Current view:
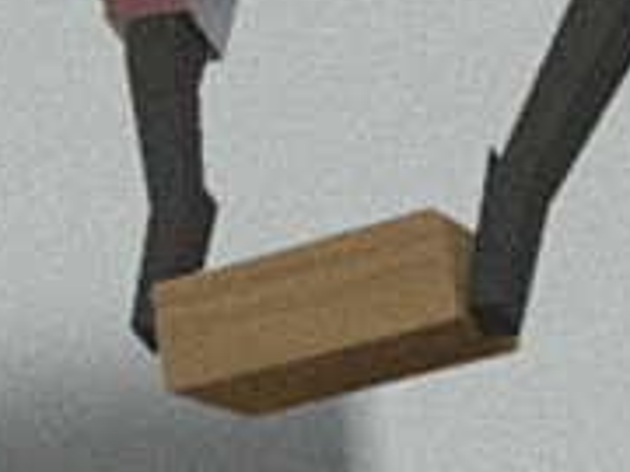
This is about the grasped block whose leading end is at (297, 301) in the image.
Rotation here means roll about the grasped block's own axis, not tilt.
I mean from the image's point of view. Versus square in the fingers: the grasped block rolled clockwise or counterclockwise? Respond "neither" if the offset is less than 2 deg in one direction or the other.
counterclockwise
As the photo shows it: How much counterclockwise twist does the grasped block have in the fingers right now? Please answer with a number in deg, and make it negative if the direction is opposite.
+11
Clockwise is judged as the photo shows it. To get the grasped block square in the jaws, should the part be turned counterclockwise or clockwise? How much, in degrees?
11 deg clockwise
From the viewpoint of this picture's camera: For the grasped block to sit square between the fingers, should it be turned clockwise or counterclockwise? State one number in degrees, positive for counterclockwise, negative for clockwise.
-11
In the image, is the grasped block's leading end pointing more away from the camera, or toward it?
toward
